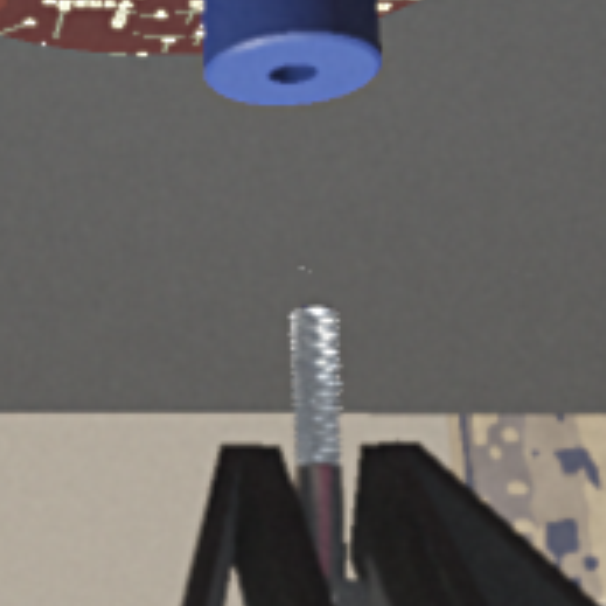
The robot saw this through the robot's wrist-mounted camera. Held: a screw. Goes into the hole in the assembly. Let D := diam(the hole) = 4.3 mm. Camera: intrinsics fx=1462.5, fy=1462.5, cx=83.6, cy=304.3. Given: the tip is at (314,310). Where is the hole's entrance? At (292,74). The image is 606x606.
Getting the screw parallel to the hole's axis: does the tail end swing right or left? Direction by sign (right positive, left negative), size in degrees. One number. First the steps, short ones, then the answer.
Tip at (314,310)
10 mm back along its center line: (317,434)
If it were straight, that would be at (321,434)
The difference has a component of 4.0 px left
At about 12.82 px/mm, that's 4.0 / 12.82 = 0.3 mm
Its tail end leans asin(0.3 / 10) = 2° that way, so its tip points right
So: +2
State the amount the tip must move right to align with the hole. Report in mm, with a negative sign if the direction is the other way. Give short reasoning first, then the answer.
Tip at (314,310), hole at (292,74)
Gap along the axis ≈ 21.1 mm
Pushed straight in, it lands at (299,66)
Its miss has a component of 7.0 px right
Scale that way ≈ 11.98 px/mm
Offset = 7.0 / 11.98 = 0.6 mm
So: -0.6
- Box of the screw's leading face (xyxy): [289, 305, 339, 315]
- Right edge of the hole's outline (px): (318,72)
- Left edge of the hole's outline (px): (267,76)
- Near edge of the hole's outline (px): (292,64)
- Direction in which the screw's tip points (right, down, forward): [0.01, -0.98, 0.21]
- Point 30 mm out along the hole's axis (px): (313,423)
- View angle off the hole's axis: 68°
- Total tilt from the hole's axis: 2°
